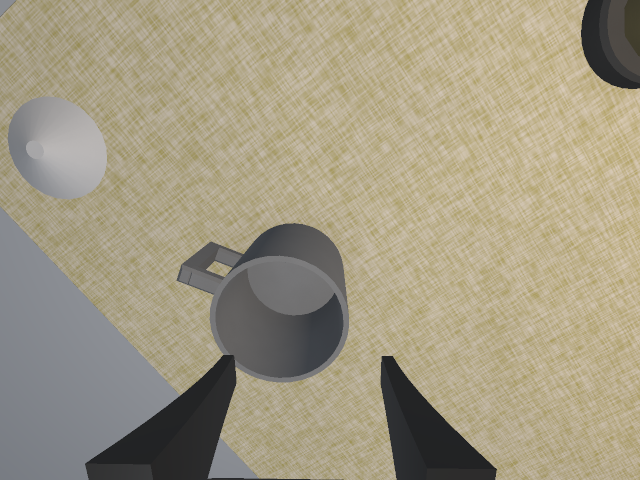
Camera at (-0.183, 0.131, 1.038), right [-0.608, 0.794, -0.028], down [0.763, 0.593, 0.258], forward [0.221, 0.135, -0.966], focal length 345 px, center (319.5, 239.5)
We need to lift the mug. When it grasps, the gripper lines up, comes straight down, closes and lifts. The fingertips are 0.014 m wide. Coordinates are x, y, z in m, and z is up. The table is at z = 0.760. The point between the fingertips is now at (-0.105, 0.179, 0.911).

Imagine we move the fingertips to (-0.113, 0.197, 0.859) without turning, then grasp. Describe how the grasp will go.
The fingers miss it, and close on air.

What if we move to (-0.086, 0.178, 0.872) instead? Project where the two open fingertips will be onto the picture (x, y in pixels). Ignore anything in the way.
(233, 347) and (346, 347)

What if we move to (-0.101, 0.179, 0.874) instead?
(249, 330) and (365, 331)
